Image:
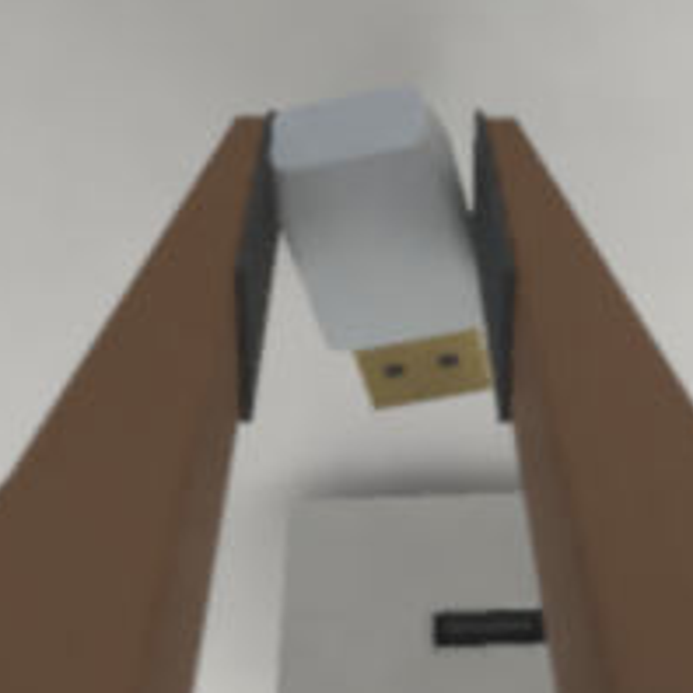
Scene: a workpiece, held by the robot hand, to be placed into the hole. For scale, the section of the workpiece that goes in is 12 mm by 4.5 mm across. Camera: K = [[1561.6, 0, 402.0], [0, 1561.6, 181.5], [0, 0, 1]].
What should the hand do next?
Tilt the workpiece's rear end 10.2° right and 11.5° away from the camera, pivoting on its tip. Move the workpiece 6 mm right. Then slide it straight in.
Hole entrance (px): (489, 628)
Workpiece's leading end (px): (431, 383)
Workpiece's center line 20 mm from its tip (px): (387, 248)
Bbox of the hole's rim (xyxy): [431, 608, 549, 648]
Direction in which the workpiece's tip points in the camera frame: [0.21, 0.70, 0.68]
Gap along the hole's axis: 35 mm
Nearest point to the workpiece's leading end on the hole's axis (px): (488, 386)
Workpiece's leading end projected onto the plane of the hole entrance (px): (439, 625)
